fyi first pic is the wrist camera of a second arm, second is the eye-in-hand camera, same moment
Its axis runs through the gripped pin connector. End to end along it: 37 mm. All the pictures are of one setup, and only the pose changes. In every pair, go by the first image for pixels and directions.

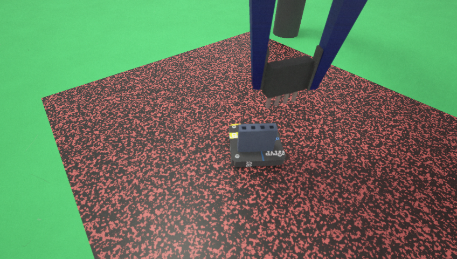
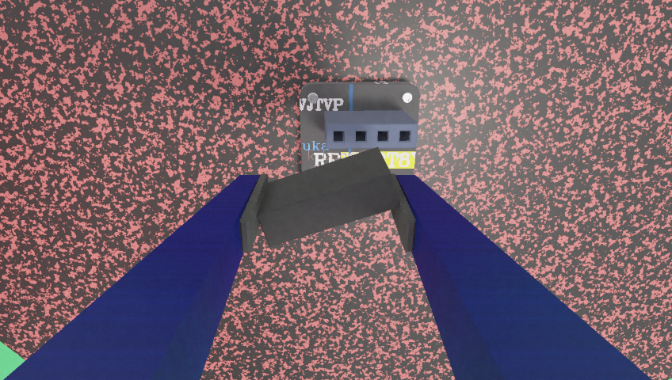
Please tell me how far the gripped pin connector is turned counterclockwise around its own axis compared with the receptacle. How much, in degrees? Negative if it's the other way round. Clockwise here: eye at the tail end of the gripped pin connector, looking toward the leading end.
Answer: 19
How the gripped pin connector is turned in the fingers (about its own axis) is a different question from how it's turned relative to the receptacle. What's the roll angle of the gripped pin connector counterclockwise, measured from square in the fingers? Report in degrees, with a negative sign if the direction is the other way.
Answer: 19
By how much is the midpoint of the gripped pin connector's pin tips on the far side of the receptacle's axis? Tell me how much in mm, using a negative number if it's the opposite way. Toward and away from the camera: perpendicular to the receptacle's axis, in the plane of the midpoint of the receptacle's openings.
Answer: 10
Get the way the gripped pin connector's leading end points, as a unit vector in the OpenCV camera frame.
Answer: [-0.03, 0.70, 0.71]
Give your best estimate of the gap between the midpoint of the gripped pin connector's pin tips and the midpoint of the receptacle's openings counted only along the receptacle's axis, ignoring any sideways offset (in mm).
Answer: 21

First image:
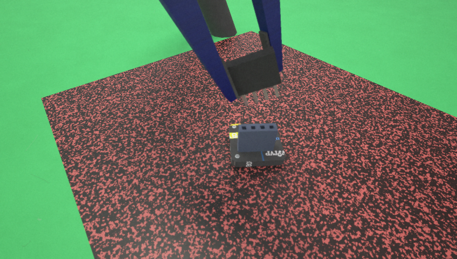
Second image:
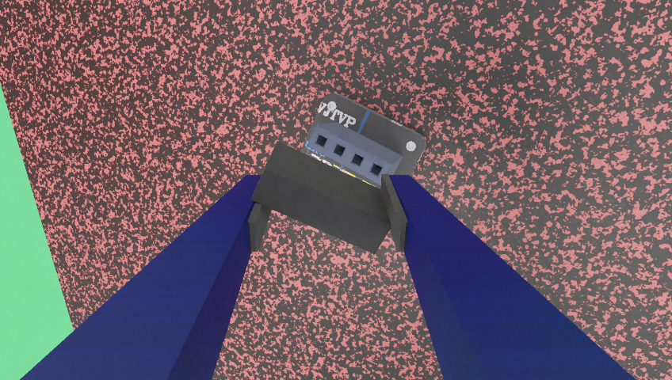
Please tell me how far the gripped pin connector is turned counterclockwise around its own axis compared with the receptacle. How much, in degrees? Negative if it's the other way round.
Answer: -3
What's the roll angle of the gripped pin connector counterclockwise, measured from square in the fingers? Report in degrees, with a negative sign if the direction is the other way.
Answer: -26
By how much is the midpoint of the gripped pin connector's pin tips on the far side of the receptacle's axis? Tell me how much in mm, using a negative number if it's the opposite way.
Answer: 0
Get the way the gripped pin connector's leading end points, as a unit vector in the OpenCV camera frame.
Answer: [0.35, 0.67, 0.66]
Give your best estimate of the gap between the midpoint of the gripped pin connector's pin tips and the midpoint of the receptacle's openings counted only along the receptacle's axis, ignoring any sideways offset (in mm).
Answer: 28

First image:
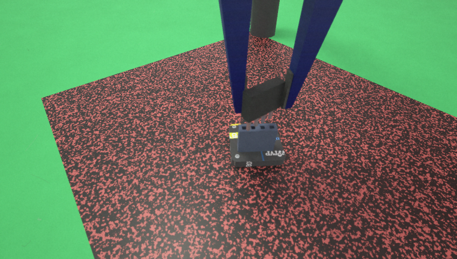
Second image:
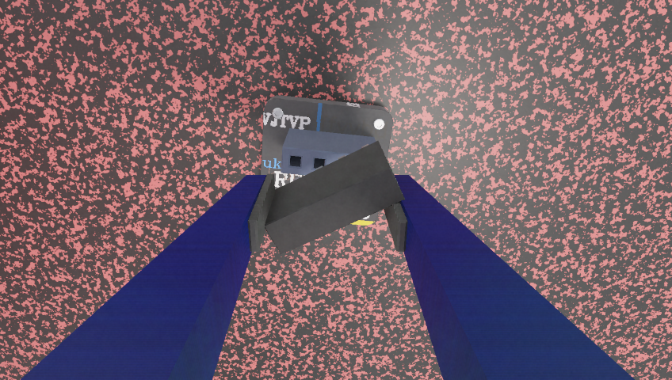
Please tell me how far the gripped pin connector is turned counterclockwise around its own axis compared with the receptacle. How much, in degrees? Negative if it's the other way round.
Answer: 33
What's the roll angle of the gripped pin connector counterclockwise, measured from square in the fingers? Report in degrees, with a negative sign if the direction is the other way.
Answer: 26
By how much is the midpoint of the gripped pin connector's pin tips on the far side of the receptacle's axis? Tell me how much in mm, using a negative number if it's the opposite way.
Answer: -2
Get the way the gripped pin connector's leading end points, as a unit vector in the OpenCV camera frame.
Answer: [-0.01, 0.71, 0.71]
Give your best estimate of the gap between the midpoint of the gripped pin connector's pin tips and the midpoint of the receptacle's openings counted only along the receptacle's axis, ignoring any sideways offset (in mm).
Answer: 6

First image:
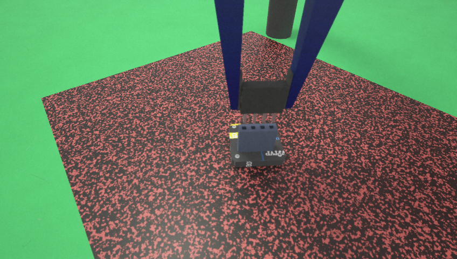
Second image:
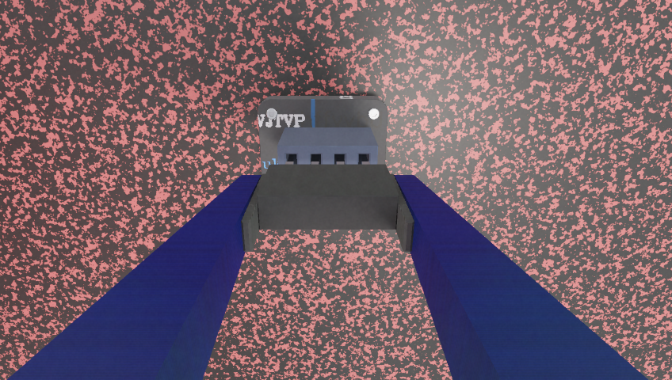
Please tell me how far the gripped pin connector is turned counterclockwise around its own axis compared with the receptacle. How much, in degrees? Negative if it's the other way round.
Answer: 0
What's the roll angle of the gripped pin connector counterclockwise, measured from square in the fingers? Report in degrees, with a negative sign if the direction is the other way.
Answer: 0
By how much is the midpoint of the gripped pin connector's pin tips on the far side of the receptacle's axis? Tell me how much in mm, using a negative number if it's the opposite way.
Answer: 0
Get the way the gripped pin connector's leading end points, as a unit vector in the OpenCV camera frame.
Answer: [-0.01, 0.71, 0.71]
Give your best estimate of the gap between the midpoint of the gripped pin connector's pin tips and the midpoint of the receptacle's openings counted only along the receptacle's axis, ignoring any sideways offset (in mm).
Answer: 6

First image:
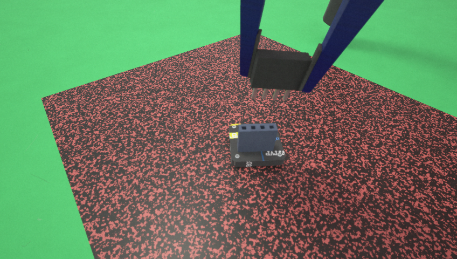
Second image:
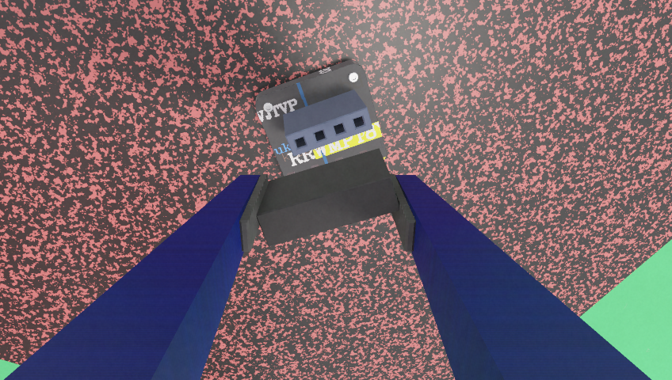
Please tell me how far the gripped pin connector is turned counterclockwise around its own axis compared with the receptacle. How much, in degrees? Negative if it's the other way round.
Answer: -1
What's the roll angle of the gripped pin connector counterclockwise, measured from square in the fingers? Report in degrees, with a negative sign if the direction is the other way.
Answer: 17
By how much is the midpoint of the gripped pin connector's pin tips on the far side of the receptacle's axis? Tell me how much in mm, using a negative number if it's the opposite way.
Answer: -1
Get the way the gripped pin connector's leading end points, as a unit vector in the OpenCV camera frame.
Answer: [-0.10, 0.60, 0.79]
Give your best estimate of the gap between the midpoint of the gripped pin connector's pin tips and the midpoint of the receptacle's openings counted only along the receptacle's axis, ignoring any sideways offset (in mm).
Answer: 32
